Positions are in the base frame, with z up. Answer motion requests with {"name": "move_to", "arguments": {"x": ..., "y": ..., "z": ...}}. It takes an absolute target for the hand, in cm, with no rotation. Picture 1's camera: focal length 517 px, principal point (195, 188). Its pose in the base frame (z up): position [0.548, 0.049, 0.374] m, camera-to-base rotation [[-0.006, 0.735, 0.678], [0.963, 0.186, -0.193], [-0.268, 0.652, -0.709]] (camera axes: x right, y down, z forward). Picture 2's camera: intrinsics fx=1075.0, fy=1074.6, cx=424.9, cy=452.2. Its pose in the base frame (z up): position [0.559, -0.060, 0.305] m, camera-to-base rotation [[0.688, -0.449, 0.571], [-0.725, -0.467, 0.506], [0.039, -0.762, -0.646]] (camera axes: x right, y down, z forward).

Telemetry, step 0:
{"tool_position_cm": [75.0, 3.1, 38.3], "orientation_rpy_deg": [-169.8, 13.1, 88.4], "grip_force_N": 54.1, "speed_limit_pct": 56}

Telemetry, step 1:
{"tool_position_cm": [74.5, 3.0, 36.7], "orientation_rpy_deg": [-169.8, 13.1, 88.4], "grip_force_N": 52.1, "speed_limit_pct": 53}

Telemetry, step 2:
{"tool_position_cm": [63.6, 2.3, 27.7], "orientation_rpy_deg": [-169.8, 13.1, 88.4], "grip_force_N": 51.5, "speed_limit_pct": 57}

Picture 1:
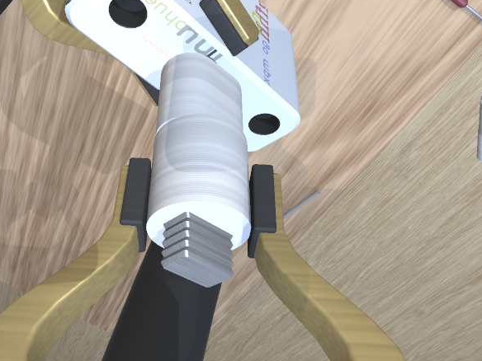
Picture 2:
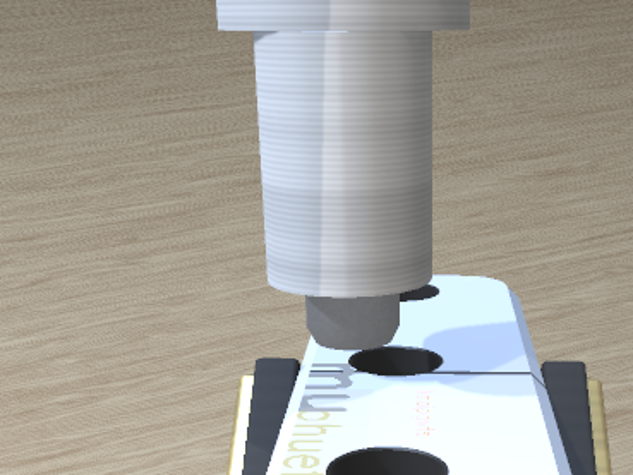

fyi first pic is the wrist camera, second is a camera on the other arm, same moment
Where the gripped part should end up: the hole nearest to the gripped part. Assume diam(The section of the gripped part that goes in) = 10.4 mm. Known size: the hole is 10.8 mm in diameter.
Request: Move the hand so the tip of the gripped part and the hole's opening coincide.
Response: {"name": "move_to", "arguments": {"x": 64.2, "y": 2.2, "z": 27.2}}
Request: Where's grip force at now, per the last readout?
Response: 51.5 N
